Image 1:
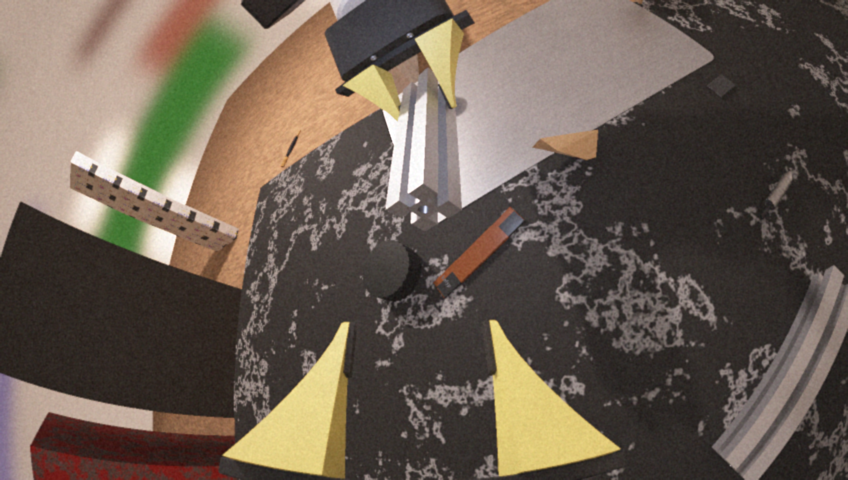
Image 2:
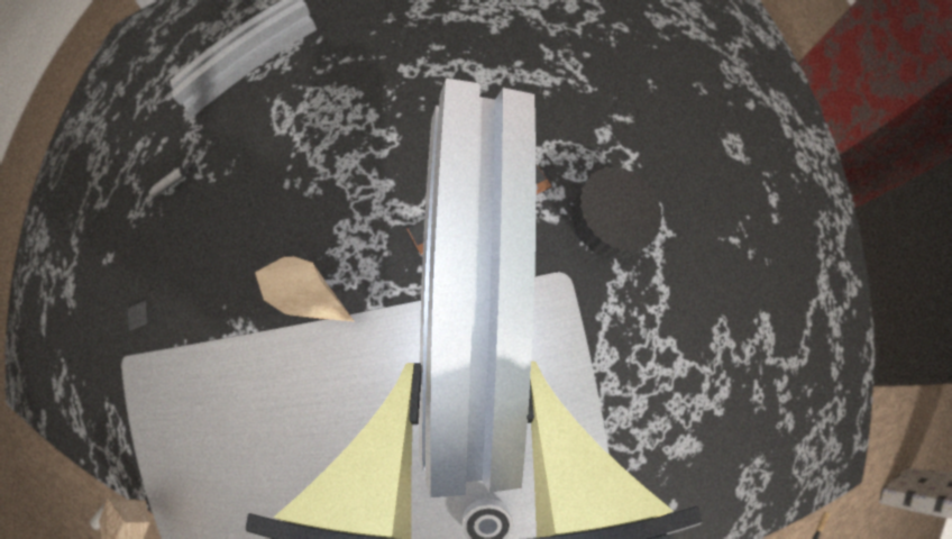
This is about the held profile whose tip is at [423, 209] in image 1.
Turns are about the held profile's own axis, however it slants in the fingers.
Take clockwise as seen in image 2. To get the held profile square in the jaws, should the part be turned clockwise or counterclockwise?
counterclockwise

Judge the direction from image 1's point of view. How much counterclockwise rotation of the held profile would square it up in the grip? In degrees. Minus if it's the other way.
-14

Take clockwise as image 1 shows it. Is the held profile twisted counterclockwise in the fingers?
yes

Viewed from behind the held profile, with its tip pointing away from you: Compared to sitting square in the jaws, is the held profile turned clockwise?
yes
